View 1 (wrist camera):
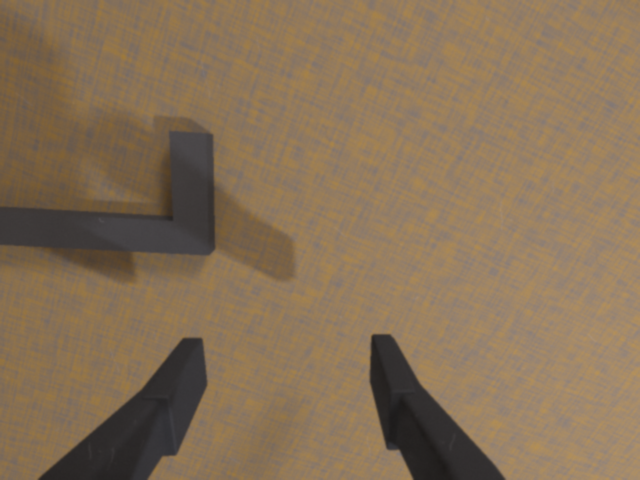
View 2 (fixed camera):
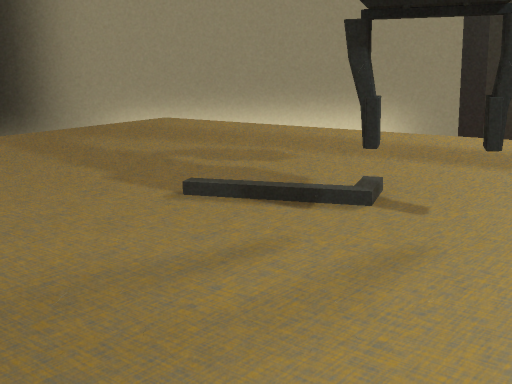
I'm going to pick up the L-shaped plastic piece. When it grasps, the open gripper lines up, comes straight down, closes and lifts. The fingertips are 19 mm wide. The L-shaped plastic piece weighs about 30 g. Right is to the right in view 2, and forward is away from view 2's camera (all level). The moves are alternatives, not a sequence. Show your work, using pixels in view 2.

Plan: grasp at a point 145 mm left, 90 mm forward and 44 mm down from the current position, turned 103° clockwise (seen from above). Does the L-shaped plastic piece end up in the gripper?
Open fingertips: (193, 197) and (237, 181)
Their height above the table: 5 mm
Way in: clear.
The fingers overlap it by 6 mm from their tips.
Width at the pads: 18 mm
Once gripped, the pads press on it head-on.
Weight: about 30 g
Center of mass: (294, 190), 64 mm horizontally from the middle of where it's gripped
The pads can hold that.
Answer: Yes.

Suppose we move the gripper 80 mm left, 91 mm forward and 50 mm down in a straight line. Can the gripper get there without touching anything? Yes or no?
Path of the gripper's tip: (430, 147) to (297, 195)
Height above the table: 48 mm to -2 mm
After 97 mm, a finger hits the L-shaped plastic piece at (377, 183).
Answer: No

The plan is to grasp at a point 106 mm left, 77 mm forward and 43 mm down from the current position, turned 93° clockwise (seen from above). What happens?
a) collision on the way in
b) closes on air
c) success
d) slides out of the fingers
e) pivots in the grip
Open fingertips: (251, 200) and (276, 183)
Their height above the table: 5 mm
Way in: clear.
The fingers overlap it by 6 mm from their tips.
Width at the pads: 15 mm
Once gripped, the pads press on it head-on.
Weight: about 30 g
Center of mass: (294, 190), 23 mm horizontally from the middle of where it's gripped
The pads can hold that.
Answer: c

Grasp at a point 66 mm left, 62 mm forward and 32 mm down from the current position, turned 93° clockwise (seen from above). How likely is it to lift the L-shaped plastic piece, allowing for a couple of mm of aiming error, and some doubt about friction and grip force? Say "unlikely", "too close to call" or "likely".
Open fingertips: (307, 187) and (326, 171)
Their height above the table: 17 mm
Way in: clear.
Between the pads: nothing. They close 6 mm short of it.
Answer: unlikely

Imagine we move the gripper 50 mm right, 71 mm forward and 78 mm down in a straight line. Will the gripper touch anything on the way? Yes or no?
Path of the gripper's tip: (430, 147) to (465, 232)
Height above the table: 48 mm to -30 mm
After 73 mm, a finger hits the table at (398, 198).
Answer: Yes

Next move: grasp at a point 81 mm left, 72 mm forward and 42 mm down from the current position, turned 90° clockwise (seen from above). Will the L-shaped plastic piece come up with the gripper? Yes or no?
Open fingertips: (287, 199) and (305, 181)
Their height above the table: 7 mm
Way in: clear.
The fingers overlap it by 4 mm from their tips.
Width at the pads: 16 mm
Once gripped, the pads press on it head-on.
Weight: about 30 g
Center of mass: (294, 190), 7 mm horizontally from the middle of where it's gripped
The pads can hold that.
Answer: Yes

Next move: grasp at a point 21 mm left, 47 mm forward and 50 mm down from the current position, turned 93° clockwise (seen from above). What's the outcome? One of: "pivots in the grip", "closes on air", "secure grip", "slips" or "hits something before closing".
Open fingertips: (374, 217) and (385, 197)
Their height above the table: -2 mm
Way in: a finger hits the L-shaped plastic piece at (374, 179).
Answer: hits something before closing

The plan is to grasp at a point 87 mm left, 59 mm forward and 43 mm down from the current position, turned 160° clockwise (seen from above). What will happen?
Open fingertips: (246, 196) and (332, 193)
Their height above the table: 5 mm
Way in: a finger hits the L-shaped plastic piece at (336, 190).
Answer: A finger hits the L-shaped plastic piece on the way in.
